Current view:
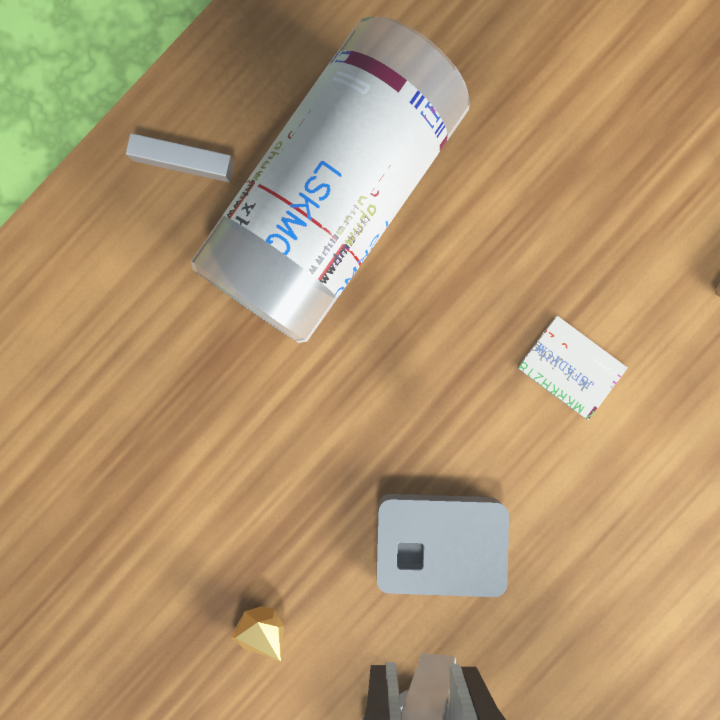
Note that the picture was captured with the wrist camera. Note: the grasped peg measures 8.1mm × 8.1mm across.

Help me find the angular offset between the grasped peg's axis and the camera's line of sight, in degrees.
19°
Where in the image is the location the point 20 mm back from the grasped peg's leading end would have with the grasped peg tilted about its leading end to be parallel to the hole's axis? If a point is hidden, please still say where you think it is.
[449, 718]
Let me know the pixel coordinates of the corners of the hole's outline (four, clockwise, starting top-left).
[397, 542], [423, 543], [423, 569], [396, 569]
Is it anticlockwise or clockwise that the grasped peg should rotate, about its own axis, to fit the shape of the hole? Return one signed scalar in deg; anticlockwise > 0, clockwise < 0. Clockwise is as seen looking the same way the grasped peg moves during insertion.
-1
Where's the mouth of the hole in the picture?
[410, 556]
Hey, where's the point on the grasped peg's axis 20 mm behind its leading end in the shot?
[429, 707]
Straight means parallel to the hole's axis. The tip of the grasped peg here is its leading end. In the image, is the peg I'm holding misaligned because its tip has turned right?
Yes
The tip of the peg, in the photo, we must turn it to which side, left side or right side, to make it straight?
left
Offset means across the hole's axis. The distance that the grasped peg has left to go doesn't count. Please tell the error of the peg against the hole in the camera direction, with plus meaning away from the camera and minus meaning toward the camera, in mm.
+4.7 mm
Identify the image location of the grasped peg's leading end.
[438, 672]
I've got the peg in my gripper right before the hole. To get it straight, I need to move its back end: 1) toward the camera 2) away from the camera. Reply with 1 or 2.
2
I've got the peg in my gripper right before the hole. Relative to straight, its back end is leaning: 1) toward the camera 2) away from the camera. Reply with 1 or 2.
1
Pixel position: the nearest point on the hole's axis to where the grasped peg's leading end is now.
[433, 652]
